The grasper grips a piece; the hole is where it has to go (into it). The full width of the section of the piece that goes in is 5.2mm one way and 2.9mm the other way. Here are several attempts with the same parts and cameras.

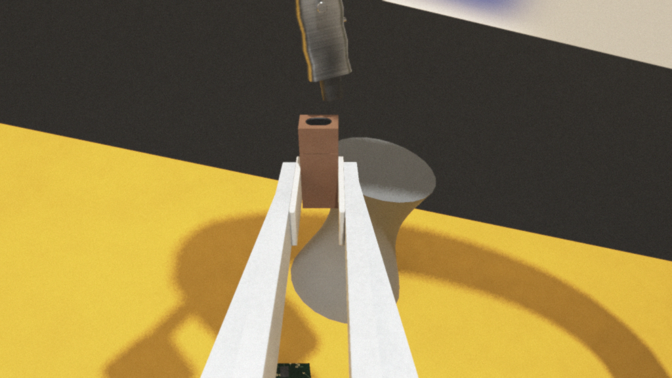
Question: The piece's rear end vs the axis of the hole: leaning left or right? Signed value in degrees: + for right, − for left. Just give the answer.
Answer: -8
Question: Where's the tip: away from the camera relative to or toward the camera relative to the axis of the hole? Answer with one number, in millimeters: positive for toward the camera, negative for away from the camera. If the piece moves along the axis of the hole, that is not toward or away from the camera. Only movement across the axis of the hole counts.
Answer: -2.3
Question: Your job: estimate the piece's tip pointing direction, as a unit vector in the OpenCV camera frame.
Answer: [0.14, 0.80, 0.58]

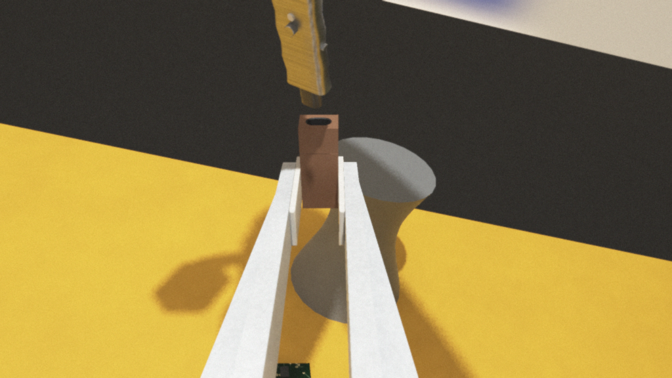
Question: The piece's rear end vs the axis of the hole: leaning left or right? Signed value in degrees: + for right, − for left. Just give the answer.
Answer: -5
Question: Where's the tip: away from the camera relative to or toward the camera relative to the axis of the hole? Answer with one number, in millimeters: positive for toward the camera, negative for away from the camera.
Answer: 2.7
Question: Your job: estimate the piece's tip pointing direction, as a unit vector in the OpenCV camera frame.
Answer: [0.07, 0.56, 0.83]

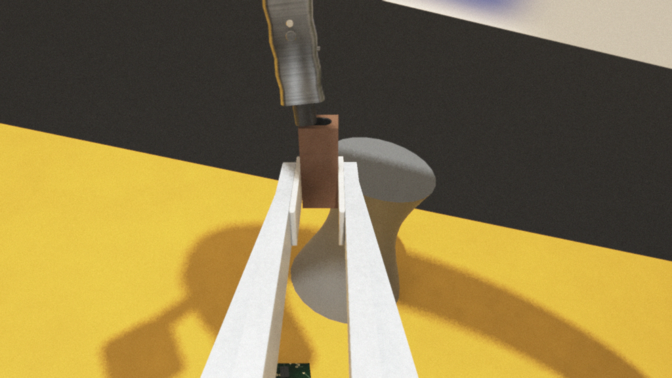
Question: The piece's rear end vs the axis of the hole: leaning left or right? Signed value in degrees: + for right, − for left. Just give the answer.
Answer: -6
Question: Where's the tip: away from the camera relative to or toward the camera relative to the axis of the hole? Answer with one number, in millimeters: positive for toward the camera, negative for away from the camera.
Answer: 1.5
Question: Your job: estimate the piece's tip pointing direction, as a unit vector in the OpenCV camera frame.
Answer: [0.10, 0.81, 0.57]

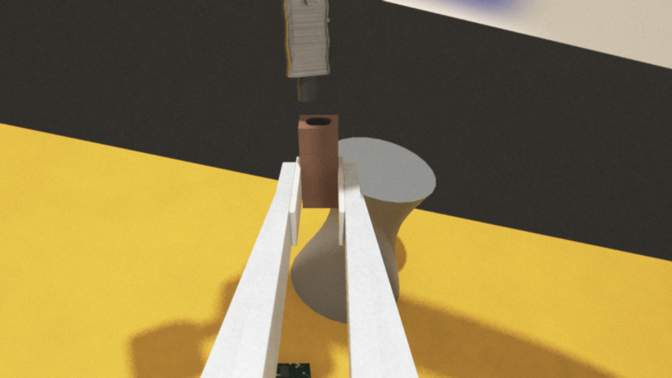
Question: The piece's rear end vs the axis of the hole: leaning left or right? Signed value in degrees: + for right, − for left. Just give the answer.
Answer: 0
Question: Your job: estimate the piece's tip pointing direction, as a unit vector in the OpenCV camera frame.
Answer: [0.02, 0.91, 0.40]

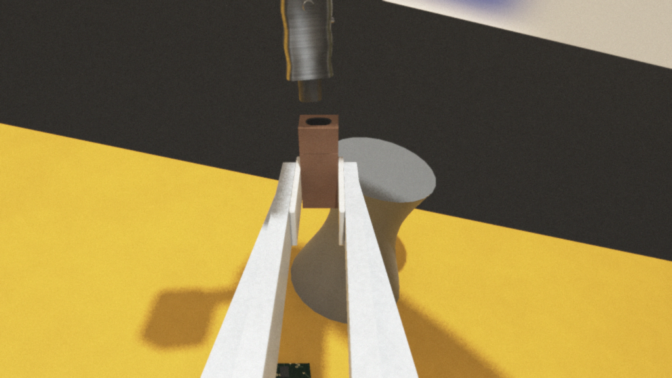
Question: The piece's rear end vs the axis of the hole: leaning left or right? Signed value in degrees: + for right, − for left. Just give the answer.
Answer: 0
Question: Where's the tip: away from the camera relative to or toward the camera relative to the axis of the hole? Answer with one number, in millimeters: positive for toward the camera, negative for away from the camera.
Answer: 3.8
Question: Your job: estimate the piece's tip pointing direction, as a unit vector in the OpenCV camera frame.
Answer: [0.01, 0.76, 0.66]

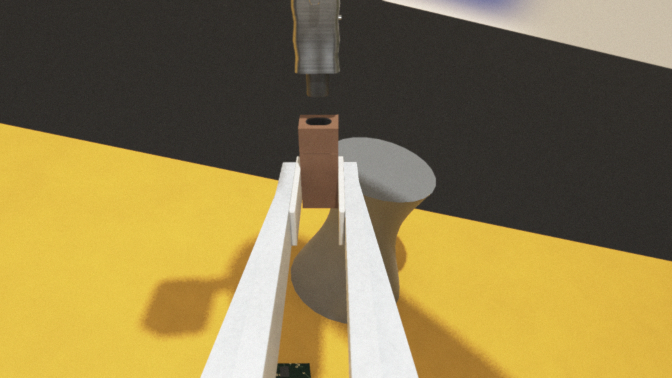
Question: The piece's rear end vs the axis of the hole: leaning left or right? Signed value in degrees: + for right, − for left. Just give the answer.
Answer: 0
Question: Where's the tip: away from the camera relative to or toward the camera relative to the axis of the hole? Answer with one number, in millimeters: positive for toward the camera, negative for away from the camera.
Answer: 0.0
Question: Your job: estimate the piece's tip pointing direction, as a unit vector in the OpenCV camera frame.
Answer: [0.00, 0.81, 0.58]

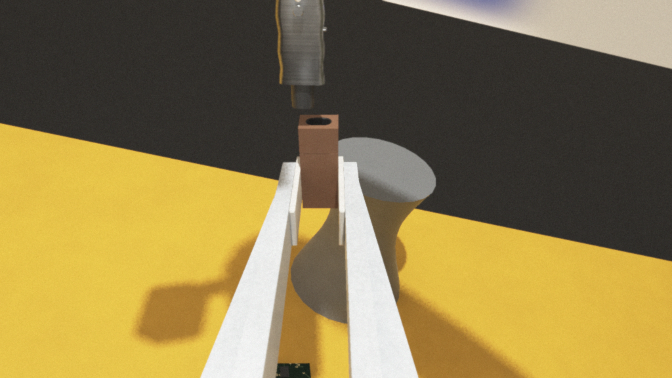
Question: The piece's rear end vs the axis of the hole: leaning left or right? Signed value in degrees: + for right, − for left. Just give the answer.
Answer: 1
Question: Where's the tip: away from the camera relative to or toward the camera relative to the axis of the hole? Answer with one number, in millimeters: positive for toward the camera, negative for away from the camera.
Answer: 2.1
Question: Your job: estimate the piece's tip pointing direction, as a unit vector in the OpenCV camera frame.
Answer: [-0.01, 0.84, 0.54]
